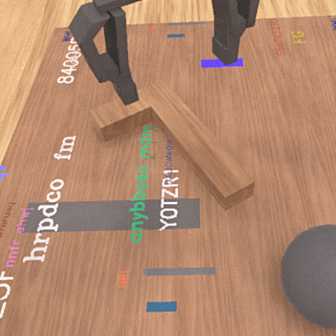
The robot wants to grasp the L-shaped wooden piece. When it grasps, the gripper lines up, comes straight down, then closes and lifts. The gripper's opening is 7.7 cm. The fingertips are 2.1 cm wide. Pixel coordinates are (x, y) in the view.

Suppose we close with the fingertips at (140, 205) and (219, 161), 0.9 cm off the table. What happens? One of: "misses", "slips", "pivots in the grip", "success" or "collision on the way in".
collision on the way in
